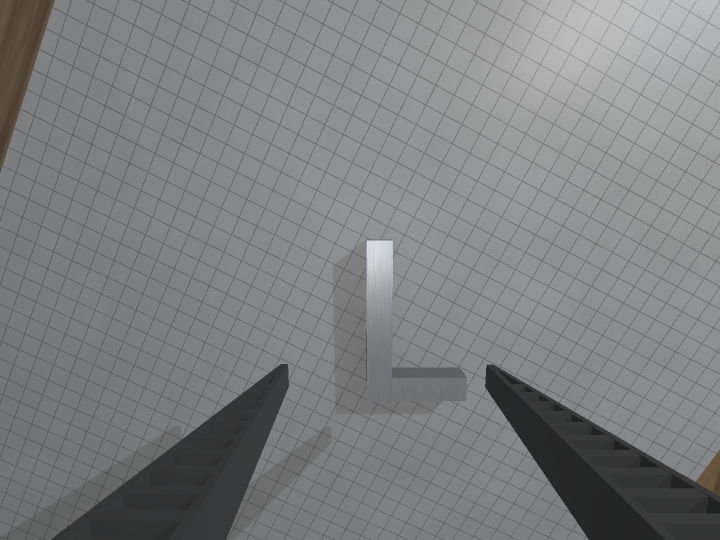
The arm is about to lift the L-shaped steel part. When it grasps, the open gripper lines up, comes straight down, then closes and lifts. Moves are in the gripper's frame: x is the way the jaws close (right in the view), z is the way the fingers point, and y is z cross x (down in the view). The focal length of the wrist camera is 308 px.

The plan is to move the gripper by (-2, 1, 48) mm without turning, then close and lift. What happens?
It's held firmly, and lifts cleanly.

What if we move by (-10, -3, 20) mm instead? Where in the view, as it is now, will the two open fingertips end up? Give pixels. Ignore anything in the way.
(279, 354) and (454, 354)

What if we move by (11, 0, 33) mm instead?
(319, 349) and (482, 349)

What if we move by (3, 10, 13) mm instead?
(300, 381) and (480, 382)

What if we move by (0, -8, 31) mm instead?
(300, 338) and (466, 339)

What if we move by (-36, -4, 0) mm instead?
(217, 367) and (415, 367)

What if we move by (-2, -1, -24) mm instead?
(269, 400) and (503, 401)

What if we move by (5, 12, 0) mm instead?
(298, 397) and (493, 397)

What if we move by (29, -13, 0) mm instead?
(345, 351) and (546, 352)
